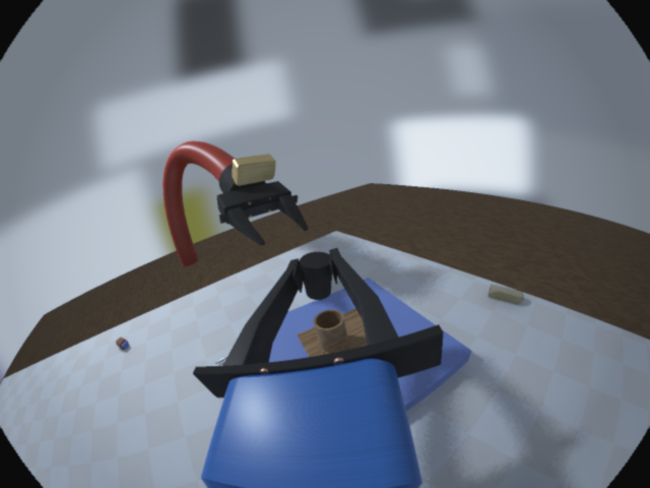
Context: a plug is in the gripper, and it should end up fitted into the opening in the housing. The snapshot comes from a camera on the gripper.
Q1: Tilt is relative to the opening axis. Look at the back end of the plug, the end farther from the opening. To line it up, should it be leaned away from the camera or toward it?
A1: Away
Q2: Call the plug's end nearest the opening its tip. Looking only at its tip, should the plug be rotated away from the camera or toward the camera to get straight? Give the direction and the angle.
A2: Toward the camera, 4.8°
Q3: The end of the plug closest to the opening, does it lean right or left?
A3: It leans left.
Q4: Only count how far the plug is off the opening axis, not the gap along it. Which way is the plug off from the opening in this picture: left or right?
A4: left
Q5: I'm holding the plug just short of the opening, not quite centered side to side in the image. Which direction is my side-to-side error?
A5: Leftward.
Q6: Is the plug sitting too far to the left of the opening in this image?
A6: Yes
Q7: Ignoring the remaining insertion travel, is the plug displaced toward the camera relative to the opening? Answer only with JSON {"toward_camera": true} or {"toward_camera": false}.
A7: {"toward_camera": true}
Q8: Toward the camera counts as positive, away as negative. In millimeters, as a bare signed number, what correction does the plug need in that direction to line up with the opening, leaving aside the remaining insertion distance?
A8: -3
